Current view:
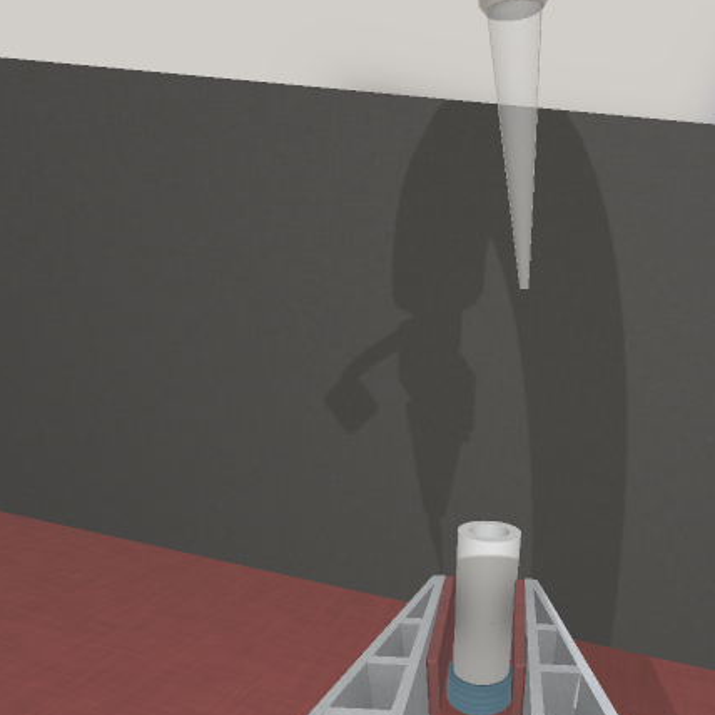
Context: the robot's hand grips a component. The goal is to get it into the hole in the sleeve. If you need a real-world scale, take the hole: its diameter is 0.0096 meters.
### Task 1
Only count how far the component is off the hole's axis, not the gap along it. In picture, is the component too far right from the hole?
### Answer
Yes
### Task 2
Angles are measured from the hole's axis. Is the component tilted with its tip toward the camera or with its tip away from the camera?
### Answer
It's tilted 9° with its tip away from the camera.
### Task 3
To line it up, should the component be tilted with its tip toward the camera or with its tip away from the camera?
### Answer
Tilt it 9° with its tip toward the camera.
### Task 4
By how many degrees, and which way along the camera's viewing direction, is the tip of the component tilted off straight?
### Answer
9° away from the camera
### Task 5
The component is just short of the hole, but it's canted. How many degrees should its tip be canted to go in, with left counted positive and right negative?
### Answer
+7°
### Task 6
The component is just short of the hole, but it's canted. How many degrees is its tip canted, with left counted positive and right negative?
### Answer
-7°
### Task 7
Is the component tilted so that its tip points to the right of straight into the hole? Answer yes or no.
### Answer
yes
